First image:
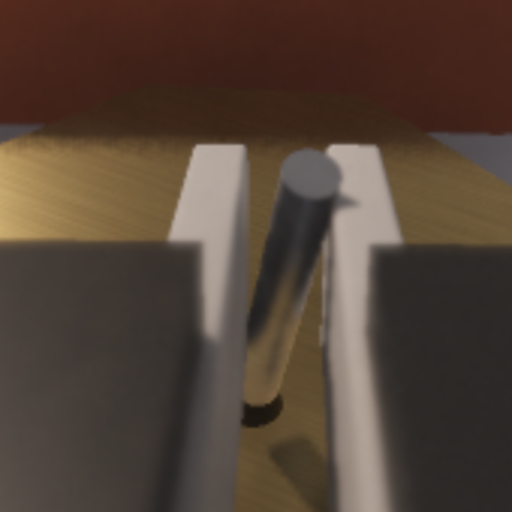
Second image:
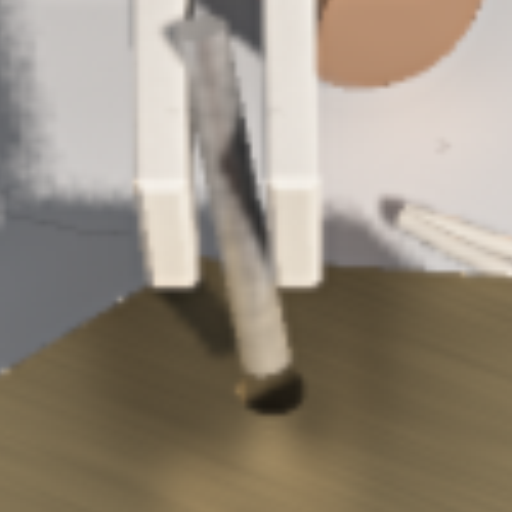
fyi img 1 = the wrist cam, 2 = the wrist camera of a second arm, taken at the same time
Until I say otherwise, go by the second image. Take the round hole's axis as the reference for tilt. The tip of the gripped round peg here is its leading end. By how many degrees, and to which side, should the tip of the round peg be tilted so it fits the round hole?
7° to the left
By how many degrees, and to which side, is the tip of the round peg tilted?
7° to the right
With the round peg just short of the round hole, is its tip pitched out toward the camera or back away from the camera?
Out toward the camera
